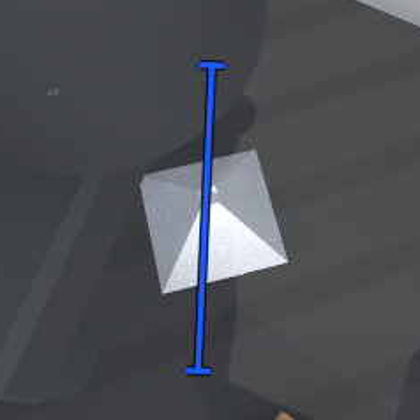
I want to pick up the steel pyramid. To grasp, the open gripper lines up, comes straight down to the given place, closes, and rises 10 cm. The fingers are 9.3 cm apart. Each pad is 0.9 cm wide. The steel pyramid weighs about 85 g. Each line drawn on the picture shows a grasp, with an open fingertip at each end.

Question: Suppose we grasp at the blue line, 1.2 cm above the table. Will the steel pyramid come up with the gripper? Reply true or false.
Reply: false
